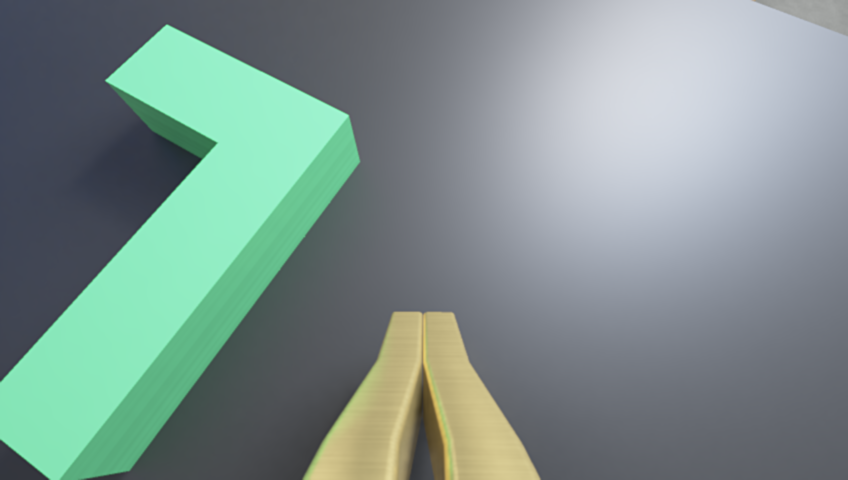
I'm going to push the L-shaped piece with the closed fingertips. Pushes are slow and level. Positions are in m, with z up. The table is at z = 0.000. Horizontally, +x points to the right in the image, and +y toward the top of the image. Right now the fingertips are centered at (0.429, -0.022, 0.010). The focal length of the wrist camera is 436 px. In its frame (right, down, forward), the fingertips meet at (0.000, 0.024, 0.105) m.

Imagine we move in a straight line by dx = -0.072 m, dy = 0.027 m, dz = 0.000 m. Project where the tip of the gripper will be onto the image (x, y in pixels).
(151, 236)

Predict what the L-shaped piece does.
It slides, and turns clockwise by about 35° (seen from above).
